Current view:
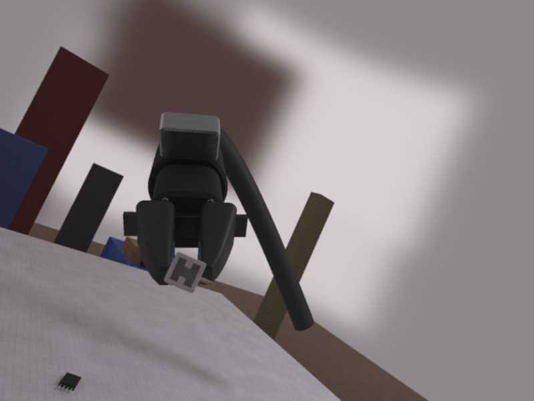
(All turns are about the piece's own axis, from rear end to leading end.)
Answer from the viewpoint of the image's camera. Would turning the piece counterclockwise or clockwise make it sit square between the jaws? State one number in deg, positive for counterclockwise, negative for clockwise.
24
